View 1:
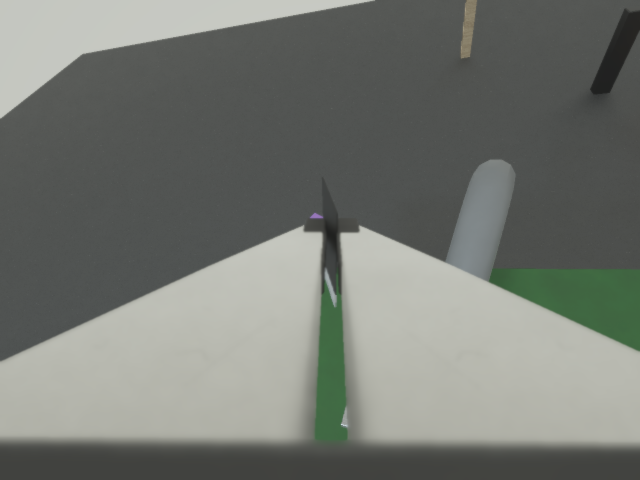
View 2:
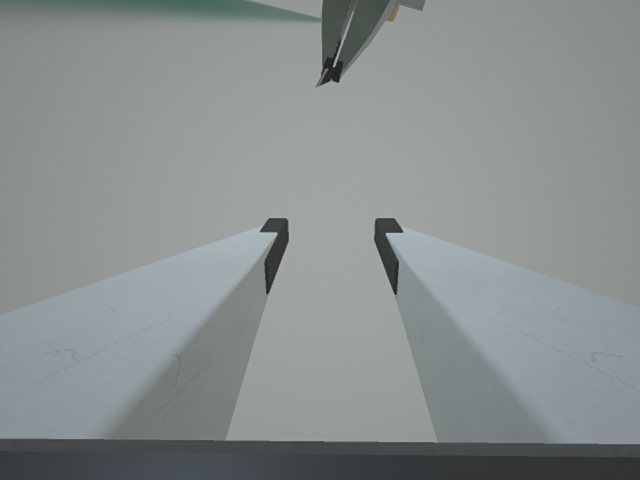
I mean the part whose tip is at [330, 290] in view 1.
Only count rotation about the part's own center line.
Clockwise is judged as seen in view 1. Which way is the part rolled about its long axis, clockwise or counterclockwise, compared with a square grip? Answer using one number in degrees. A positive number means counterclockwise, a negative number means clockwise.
16
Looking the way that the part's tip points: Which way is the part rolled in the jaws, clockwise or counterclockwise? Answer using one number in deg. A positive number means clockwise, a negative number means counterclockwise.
-16
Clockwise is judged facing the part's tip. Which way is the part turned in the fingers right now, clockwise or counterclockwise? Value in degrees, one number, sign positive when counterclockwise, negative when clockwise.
-16
